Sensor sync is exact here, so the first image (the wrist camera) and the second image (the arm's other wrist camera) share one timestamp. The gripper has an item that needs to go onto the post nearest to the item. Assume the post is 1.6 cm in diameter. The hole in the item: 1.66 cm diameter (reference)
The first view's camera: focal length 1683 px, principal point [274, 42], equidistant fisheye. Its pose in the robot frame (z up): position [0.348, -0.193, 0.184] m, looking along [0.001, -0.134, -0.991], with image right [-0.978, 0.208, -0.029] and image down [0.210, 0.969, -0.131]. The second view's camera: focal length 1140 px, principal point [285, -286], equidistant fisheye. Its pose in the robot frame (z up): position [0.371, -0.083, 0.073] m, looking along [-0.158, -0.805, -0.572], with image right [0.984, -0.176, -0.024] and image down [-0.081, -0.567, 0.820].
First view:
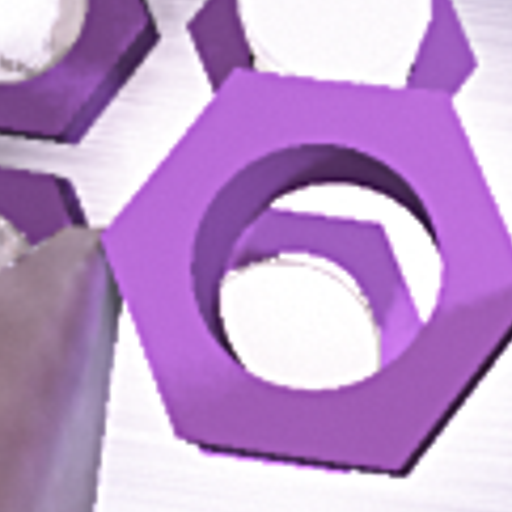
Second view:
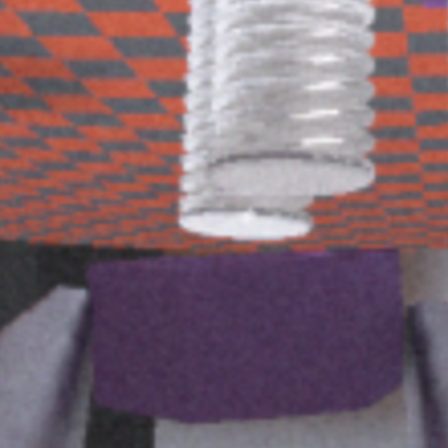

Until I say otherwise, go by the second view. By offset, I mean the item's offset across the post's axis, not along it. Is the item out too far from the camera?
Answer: Yes
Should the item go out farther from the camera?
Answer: No
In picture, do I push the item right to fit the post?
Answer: Yes
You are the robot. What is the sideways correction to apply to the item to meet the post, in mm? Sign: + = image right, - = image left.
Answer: +4 mm
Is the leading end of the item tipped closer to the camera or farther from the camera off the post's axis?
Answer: Closer
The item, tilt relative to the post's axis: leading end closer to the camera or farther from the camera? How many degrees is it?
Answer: Closer, 10 deg
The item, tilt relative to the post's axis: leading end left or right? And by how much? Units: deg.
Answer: Left, 5 deg
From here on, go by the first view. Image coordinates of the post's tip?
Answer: [283, 357]
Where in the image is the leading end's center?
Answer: [332, 295]
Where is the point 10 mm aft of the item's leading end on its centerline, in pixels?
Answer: [319, 273]
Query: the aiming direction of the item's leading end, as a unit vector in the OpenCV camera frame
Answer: [0.12, 0.30, 0.95]
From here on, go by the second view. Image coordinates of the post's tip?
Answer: [290, 181]
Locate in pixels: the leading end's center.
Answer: [246, 258]
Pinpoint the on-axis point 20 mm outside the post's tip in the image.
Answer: [285, 395]
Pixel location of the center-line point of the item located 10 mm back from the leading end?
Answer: [252, 360]
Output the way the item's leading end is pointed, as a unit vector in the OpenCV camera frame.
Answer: [-0.06, -0.90, 0.42]
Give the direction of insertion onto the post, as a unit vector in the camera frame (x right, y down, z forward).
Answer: [0.02, -0.82, 0.57]
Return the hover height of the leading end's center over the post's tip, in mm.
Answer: 7 mm
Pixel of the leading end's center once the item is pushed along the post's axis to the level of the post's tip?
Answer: [248, 190]
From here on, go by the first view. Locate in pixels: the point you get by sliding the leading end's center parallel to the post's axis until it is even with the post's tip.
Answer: [331, 293]
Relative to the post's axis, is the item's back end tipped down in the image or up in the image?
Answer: Up
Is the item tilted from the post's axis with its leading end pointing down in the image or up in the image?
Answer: Down
